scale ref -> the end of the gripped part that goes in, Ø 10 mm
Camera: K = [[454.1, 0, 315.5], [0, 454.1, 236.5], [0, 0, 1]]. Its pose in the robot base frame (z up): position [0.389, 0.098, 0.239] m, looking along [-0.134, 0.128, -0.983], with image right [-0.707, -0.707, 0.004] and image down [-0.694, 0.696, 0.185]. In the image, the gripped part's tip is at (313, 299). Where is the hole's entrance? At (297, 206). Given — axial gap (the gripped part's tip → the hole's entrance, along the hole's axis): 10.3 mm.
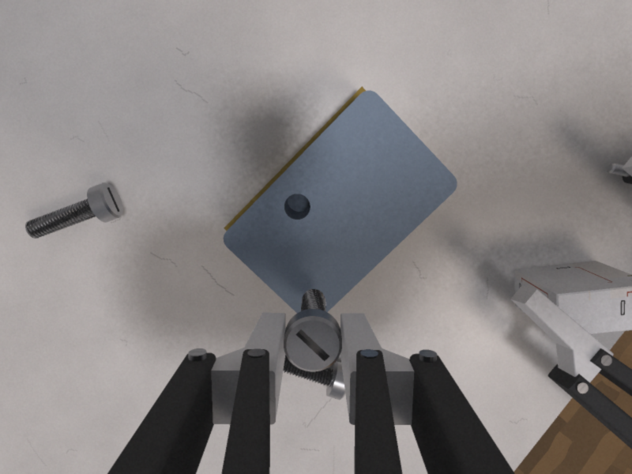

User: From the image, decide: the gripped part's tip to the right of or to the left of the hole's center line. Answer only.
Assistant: right

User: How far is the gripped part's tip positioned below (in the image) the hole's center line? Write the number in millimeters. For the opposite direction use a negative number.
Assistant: 38

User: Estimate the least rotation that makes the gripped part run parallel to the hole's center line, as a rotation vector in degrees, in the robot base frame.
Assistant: [0, 0, 0]

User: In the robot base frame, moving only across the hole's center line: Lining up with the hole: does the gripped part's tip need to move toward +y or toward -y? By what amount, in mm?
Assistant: -y, 22 mm

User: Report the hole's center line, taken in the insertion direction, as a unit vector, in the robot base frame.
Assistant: [0.00, 0.00, -1.00]

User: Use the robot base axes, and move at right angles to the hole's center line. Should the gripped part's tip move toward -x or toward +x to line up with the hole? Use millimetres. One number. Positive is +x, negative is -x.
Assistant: 32

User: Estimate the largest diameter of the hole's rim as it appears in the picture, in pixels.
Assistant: 26 px

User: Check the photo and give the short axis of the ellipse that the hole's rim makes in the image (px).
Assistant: 26 px

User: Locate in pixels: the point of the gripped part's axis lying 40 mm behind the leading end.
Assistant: (313, 338)

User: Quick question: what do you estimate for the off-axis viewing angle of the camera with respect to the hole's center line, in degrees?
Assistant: 7 degrees

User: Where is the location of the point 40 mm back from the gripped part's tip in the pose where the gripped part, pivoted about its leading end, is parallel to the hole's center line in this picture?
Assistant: (313, 338)
